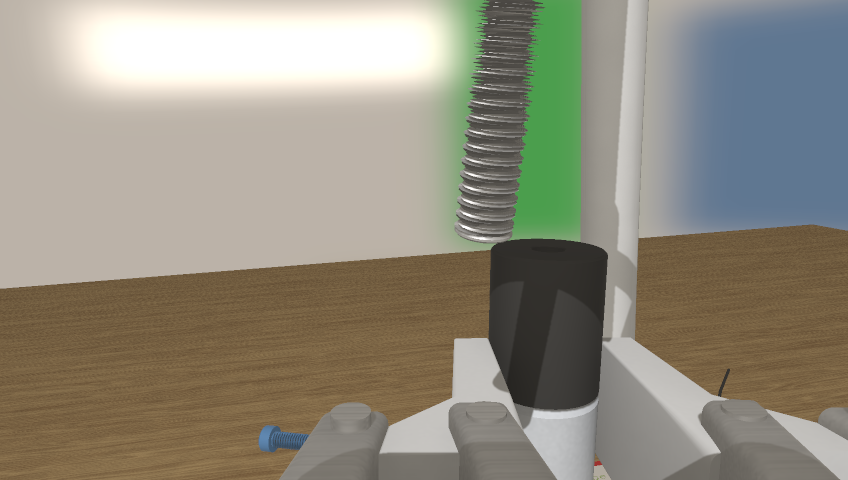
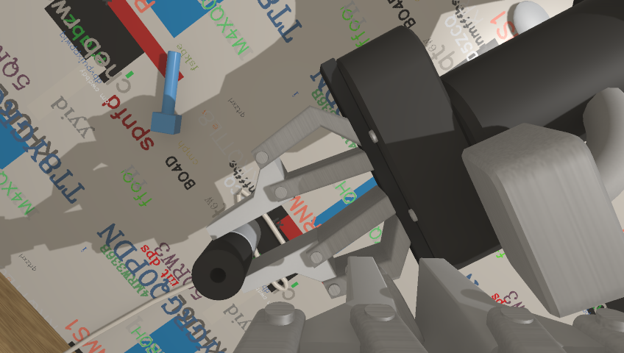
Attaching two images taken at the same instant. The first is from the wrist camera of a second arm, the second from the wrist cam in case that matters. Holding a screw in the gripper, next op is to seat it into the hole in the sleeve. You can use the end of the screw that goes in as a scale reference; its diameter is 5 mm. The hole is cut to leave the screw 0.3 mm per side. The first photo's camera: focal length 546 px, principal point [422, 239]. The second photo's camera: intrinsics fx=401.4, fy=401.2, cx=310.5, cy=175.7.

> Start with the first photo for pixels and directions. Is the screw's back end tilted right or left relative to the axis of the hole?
right
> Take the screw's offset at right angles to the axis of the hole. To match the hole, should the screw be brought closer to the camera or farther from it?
Farther
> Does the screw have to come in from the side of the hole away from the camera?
No
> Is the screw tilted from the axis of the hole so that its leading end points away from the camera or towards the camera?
away
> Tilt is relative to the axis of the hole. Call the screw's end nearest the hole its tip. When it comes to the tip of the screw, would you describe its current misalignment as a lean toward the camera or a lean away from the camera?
Away
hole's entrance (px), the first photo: [548, 248]
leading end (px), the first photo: [483, 233]
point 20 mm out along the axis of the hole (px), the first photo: [553, 125]
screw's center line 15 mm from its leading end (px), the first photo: [506, 42]
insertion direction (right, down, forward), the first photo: [0.00, 0.98, 0.19]
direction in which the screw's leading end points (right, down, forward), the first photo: [-0.07, 0.93, 0.36]
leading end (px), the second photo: [352, 269]
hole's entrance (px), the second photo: [217, 275]
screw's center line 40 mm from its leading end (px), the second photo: [394, 306]
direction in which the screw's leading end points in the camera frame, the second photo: [-0.15, 0.02, 0.99]
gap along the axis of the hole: 10.4 mm
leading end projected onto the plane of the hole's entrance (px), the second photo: [348, 259]
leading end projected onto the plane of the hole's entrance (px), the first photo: [480, 351]
